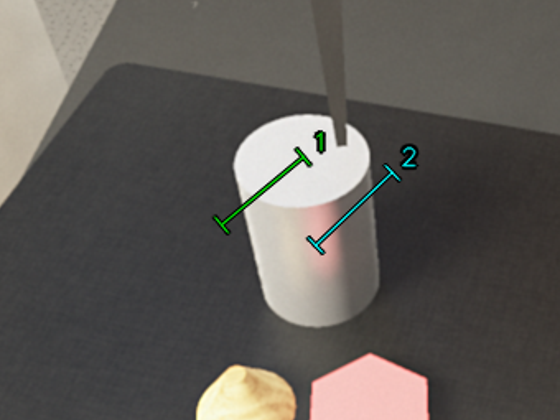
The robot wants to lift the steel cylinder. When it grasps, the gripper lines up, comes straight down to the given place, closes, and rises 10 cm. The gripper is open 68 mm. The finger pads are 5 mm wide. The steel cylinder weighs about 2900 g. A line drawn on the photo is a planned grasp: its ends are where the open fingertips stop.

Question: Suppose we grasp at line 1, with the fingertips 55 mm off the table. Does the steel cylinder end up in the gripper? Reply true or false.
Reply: false
